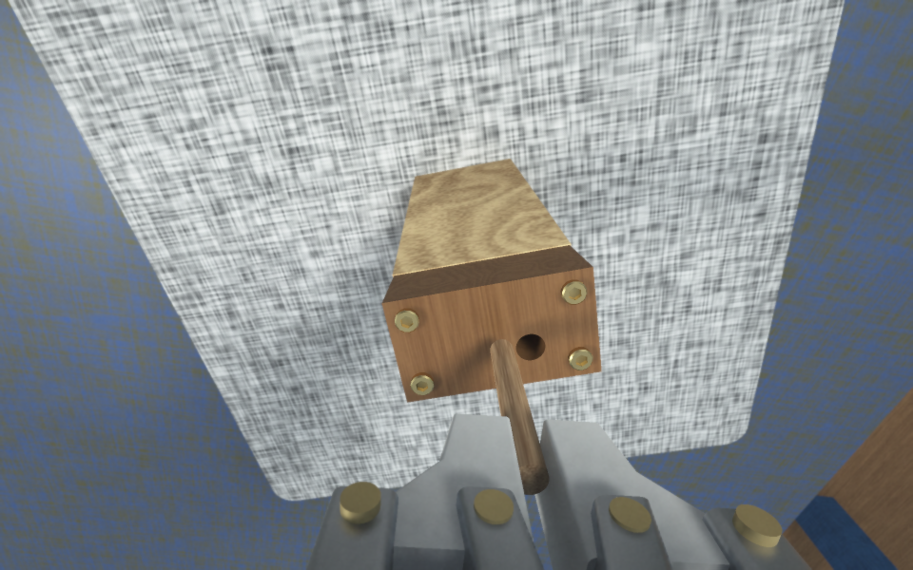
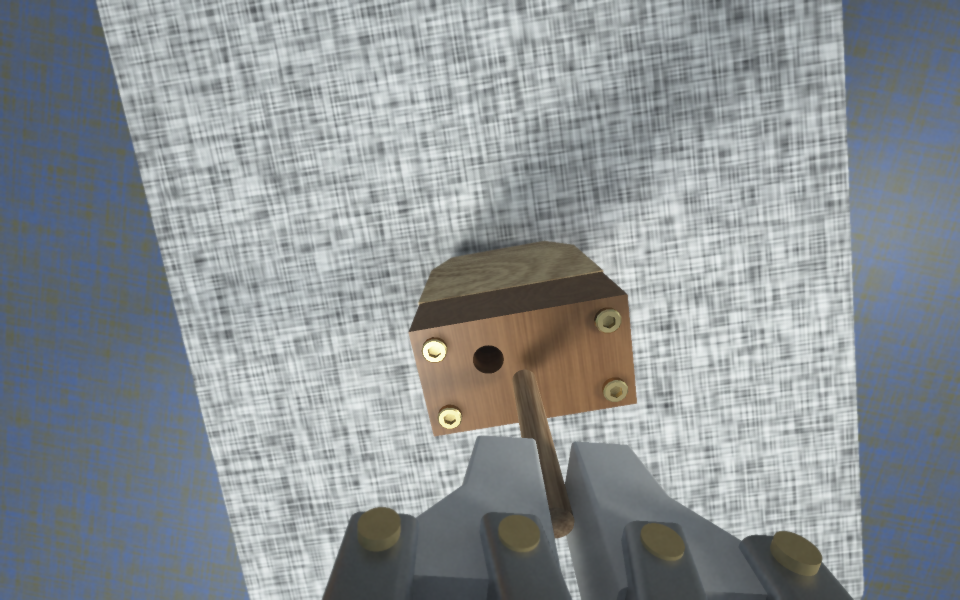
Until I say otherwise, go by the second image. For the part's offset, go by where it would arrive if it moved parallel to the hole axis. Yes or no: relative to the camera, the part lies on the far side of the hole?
Yes
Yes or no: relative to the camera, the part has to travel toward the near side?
Yes
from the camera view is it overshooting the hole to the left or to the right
to the right
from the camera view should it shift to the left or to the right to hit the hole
to the left
